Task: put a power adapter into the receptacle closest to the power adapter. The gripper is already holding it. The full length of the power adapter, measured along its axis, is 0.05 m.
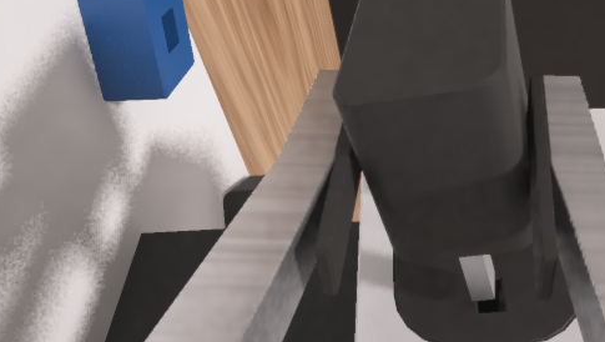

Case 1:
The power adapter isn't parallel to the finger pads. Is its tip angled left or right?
Right

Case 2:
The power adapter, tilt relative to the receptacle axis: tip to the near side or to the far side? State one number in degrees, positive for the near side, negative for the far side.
+2

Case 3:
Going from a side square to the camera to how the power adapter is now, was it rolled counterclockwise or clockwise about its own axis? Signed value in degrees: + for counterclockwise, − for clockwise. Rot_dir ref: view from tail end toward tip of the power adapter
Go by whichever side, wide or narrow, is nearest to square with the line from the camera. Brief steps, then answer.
Across its tip, its midline runs from (474, 242) to (494, 240)
Square to the camera, that would run from (474, 243) to (494, 238)
So it's rolled about 12° clockwise
So: -12

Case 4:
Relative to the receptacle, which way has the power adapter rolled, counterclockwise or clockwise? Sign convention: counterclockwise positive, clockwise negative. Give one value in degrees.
-6

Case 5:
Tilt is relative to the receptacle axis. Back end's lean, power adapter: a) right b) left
b

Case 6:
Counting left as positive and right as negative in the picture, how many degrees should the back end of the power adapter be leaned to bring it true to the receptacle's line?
-12°
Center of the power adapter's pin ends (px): (484, 241)
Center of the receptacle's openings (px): (483, 247)
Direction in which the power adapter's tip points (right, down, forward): [0.18, 0.75, 0.64]
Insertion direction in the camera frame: [-0.02, 0.74, 0.68]
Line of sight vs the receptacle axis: 39°
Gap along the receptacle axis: 2.0 mm
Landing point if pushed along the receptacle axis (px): (484, 247)
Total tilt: 12°
